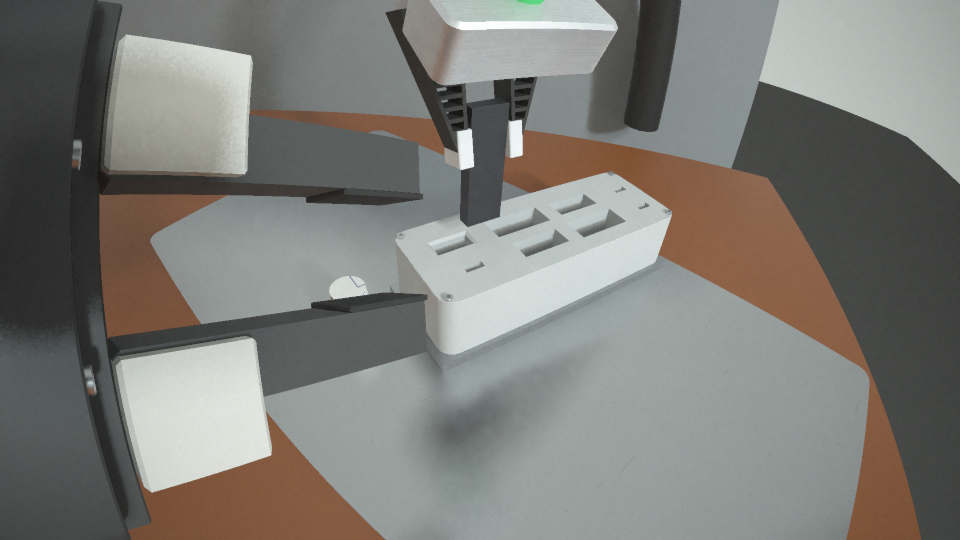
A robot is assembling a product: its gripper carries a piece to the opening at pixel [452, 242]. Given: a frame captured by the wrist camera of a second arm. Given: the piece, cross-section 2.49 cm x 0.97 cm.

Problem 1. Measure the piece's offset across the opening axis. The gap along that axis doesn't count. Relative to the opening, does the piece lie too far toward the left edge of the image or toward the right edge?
It lies too far toward the right edge.
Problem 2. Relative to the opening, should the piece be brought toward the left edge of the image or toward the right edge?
It should be brought toward the left edge.
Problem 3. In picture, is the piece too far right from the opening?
Yes
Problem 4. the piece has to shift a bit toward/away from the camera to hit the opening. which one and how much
toward, 6.4 mm
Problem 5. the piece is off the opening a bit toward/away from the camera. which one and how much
away, 6.4 mm
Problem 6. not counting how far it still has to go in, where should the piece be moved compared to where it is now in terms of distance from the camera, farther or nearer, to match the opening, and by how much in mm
nearer, 6.4 mm
